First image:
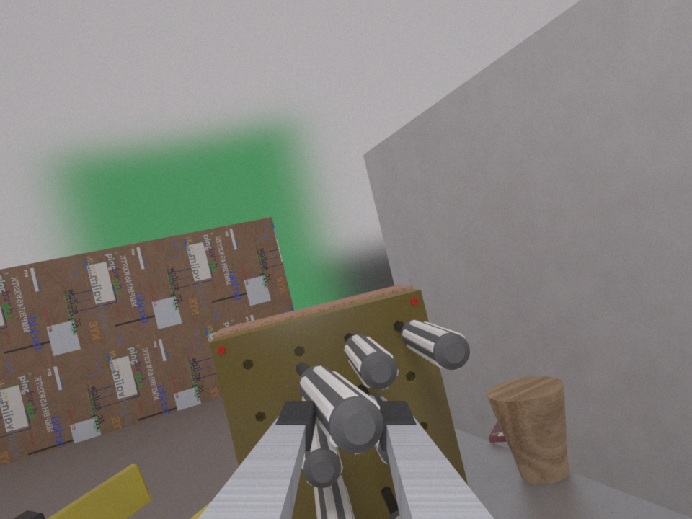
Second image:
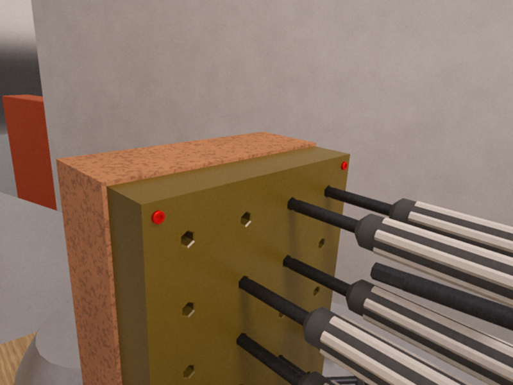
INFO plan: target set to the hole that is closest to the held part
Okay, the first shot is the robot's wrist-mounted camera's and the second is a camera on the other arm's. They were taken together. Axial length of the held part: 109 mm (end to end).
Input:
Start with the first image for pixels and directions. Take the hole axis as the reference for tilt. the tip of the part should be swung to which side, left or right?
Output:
right
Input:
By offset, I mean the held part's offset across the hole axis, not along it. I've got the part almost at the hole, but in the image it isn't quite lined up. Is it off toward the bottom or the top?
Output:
top
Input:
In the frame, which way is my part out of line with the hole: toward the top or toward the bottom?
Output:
top
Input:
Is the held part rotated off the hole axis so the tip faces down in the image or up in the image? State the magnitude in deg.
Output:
Down, 2°
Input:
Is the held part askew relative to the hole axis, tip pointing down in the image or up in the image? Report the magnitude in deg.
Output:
Down, 2°
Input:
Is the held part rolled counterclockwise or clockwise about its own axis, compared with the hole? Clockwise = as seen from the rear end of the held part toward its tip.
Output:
Clockwise
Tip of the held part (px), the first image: (301, 367)
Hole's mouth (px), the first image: (299, 351)
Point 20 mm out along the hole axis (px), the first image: (300, 357)
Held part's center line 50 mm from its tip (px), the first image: (319, 387)
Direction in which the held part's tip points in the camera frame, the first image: [-0.22, 0.06, 0.97]
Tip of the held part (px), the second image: (373, 270)
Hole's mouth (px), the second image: (246, 219)
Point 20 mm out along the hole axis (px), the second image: (283, 235)
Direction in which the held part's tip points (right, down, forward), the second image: [-0.79, -0.22, 0.57]
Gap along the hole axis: 56.5 mm
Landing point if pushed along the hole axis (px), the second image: (246, 216)
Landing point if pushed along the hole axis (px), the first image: (299, 350)
